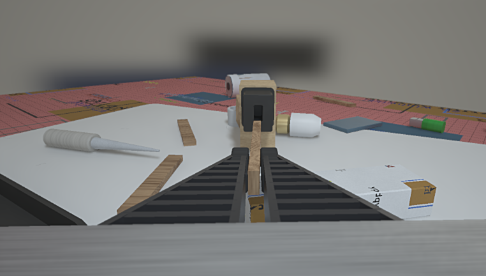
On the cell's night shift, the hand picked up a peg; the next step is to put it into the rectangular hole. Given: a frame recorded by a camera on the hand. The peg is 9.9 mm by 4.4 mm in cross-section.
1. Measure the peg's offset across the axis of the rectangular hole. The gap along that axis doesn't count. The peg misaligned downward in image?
Yes
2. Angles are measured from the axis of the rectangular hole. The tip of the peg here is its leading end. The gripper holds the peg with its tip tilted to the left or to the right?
The tip is tilted to the right.
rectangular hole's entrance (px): [258, 113]
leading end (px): [257, 128]
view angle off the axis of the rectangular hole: 13 degrees
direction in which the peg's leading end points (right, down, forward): [-0.02, -0.32, 0.95]
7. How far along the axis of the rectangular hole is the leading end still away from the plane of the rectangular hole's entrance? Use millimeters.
Can't tell exactly from nearly end-on: probably 7 to 29 mm. A look from the side would help.
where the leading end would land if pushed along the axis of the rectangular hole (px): [256, 118]
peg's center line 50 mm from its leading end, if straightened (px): [258, 159]
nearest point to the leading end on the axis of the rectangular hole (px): [258, 123]
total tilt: 2 degrees
